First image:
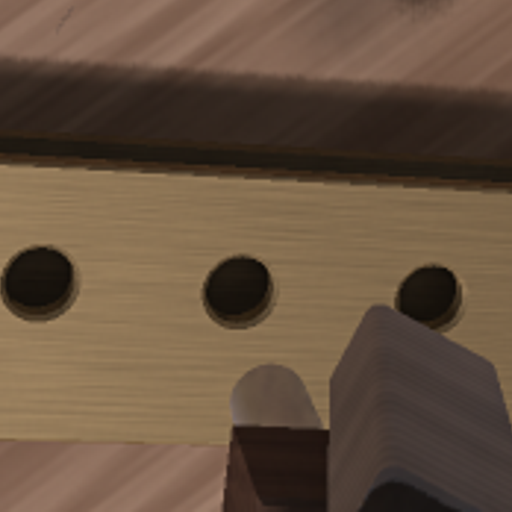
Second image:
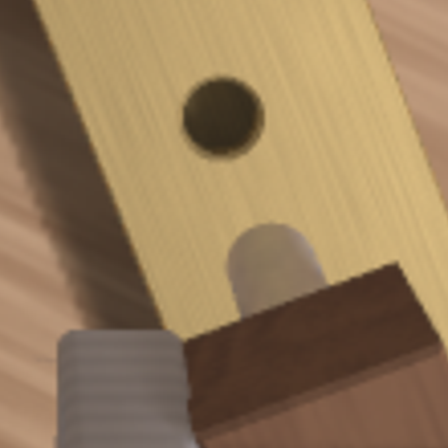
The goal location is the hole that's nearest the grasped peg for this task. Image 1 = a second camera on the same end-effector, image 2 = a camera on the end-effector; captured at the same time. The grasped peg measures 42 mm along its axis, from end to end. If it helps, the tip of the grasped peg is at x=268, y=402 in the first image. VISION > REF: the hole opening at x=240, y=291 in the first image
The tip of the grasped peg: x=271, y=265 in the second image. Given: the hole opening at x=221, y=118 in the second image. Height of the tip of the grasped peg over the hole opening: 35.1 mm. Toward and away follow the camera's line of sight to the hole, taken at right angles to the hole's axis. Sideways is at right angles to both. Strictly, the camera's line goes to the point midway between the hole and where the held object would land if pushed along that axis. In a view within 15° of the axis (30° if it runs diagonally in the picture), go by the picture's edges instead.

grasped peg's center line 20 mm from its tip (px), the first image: x=303, y=488
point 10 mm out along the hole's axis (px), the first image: x=258, y=324
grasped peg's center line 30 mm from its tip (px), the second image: x=331, y=422
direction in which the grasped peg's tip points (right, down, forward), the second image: [0.01, -0.15, 0.99]
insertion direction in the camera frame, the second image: [0.00, -0.09, 1.00]
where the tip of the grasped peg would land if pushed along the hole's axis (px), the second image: x=220, y=165
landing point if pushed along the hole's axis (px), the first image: x=204, y=274
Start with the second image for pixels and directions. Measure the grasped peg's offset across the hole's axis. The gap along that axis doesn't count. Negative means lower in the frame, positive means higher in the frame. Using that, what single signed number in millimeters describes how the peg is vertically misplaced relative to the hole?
-5 mm
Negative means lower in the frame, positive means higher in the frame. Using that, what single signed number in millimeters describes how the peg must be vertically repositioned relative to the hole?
+5 mm
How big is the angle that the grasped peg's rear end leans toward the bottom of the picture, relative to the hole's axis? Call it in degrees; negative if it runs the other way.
3.9
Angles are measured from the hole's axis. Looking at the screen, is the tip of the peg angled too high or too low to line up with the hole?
Too high
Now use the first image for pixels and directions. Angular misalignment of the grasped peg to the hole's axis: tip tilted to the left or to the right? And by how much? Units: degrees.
right, 1.9°
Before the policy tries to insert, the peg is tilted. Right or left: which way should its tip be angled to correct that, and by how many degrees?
Left, 1.9 degrees
